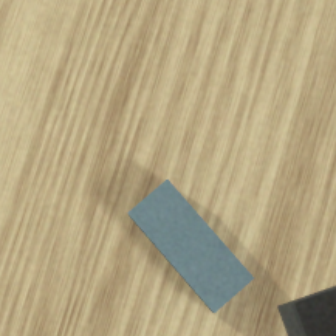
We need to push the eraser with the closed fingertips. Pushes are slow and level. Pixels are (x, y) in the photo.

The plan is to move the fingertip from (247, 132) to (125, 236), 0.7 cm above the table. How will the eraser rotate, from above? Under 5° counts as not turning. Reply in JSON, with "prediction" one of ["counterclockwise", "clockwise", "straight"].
{"prediction": "counterclockwise"}
